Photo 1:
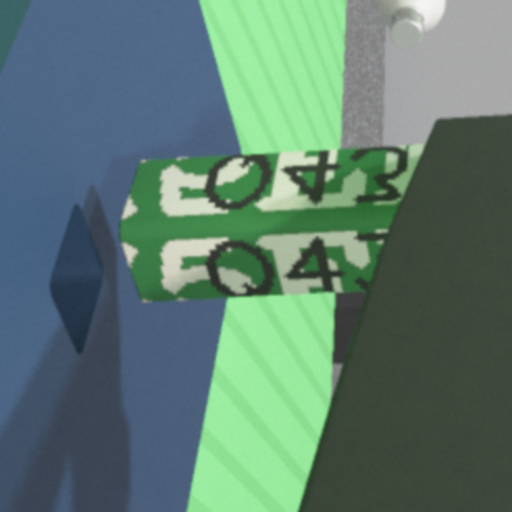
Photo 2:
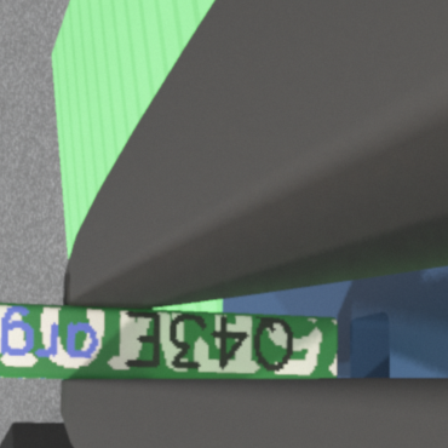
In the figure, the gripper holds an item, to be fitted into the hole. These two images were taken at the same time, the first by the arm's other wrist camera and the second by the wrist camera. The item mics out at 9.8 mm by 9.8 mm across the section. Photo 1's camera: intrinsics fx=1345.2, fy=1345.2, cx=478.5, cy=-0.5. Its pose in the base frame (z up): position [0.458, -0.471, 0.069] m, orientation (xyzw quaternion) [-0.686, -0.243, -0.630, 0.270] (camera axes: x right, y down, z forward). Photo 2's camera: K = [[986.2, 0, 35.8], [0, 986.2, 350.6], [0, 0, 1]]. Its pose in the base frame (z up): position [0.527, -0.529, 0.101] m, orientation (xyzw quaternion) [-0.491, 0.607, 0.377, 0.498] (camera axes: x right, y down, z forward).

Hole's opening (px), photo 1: (78, 278)
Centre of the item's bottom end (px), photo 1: (141, 230)
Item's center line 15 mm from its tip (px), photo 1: (303, 222)
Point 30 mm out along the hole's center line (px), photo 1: (415, 261)
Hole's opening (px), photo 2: (369, 350)
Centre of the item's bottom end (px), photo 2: (320, 352)
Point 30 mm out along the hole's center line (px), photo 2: (167, 343)
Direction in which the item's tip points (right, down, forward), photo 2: [0.98, 0.03, 0.22]
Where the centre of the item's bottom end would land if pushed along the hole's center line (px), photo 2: (349, 353)
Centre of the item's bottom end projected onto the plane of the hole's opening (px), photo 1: (92, 233)
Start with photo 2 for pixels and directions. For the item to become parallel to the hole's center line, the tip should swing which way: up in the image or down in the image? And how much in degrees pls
0°
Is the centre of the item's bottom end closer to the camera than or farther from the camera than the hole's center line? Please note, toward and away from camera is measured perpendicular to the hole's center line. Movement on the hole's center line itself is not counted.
Farther
